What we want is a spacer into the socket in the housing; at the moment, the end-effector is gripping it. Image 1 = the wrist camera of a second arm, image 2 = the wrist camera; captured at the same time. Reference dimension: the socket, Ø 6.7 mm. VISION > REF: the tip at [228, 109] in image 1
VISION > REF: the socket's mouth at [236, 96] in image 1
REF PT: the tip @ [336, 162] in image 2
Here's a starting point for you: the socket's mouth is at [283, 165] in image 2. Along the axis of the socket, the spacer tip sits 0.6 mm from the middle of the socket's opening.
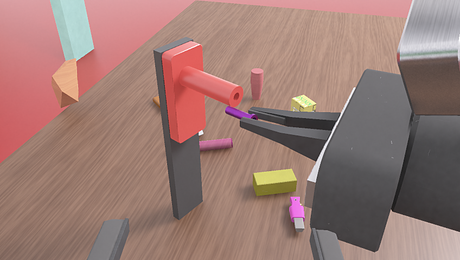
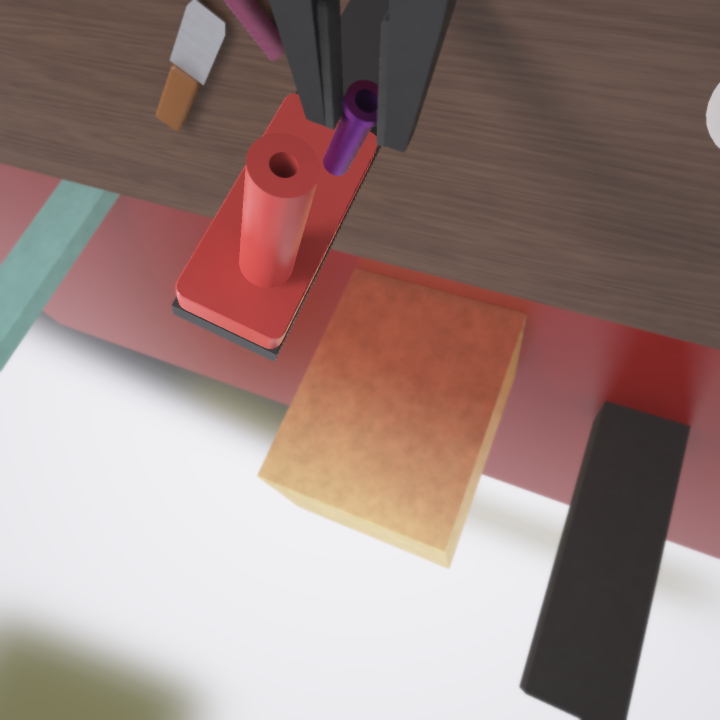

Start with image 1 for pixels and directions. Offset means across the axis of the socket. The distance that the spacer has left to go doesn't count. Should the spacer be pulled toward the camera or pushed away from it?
pushed
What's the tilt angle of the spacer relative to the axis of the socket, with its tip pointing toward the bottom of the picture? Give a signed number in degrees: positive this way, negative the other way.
+1
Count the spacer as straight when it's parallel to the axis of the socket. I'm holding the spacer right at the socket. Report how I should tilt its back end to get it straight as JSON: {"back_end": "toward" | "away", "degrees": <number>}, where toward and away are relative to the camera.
{"back_end": "away", "degrees": 8}
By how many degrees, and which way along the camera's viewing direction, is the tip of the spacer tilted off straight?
8° away from the camera
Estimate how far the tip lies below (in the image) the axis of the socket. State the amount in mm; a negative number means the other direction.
+11.5
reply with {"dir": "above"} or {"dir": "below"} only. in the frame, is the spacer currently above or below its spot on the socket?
{"dir": "below"}
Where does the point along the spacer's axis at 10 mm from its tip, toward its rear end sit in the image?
[237, 113]
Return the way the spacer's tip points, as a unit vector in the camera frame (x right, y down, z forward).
[-0.70, -0.32, 0.64]
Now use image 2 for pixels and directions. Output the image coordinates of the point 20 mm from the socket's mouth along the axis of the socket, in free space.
[293, 106]
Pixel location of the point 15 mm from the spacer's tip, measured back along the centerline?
[352, 130]
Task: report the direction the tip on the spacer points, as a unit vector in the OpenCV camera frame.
[-0.26, 0.13, 0.96]
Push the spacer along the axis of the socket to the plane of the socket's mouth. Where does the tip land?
[335, 164]
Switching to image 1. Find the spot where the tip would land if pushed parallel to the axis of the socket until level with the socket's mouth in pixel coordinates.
[227, 109]
